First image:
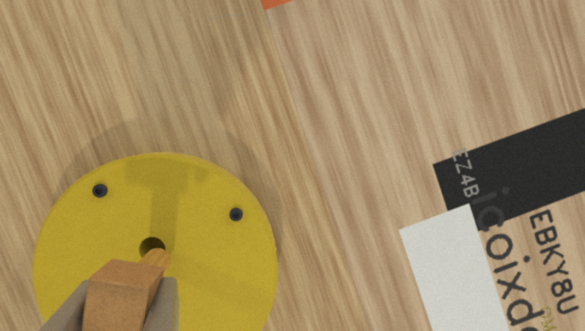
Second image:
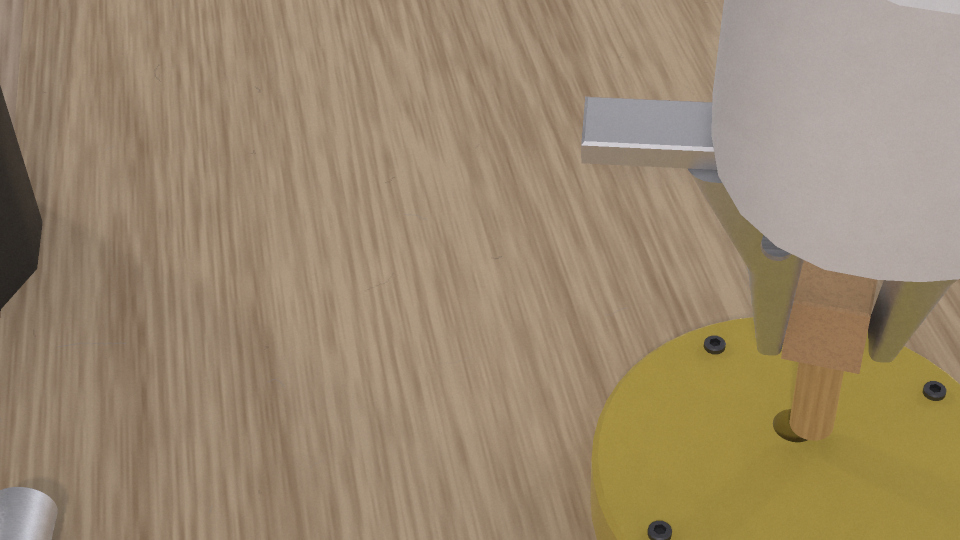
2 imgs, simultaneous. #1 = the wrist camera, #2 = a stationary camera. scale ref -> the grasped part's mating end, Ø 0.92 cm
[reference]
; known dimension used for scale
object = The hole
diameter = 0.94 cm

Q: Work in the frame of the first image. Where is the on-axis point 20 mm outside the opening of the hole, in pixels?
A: [135, 267]
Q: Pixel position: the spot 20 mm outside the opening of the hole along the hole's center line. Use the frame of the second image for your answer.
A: [806, 361]
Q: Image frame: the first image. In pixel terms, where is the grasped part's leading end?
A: [157, 260]
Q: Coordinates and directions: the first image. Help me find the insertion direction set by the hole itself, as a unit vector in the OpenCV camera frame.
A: [-0.07, -0.08, 0.99]
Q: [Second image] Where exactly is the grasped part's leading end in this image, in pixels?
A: [811, 423]
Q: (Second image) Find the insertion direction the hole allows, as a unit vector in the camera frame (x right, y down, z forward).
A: [0.03, 0.73, 0.68]
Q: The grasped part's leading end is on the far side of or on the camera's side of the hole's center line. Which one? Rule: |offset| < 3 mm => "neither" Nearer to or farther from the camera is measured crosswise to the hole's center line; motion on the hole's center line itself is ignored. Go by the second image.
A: neither
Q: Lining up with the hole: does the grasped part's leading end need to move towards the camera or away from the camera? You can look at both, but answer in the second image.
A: Away
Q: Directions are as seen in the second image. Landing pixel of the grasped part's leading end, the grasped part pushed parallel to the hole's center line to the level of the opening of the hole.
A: [809, 436]
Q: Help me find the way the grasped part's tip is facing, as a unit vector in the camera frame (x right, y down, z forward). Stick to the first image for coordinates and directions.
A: [-0.06, -0.08, 1.00]
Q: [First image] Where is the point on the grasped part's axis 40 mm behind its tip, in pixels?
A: [116, 308]
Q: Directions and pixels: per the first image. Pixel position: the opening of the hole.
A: [152, 249]
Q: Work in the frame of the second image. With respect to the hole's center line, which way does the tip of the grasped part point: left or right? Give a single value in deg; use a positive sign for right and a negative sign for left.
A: 1
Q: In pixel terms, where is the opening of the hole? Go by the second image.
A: [794, 425]
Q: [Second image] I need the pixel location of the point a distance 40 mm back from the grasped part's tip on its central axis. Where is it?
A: [834, 287]
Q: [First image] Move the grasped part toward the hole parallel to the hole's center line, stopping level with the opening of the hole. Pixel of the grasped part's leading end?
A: [160, 257]
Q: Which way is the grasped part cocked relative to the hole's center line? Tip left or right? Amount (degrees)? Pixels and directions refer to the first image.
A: Right, 1°
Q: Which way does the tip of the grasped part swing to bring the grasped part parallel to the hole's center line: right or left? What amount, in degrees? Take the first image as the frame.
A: Left, 1°
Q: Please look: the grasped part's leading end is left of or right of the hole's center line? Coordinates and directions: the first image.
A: Right
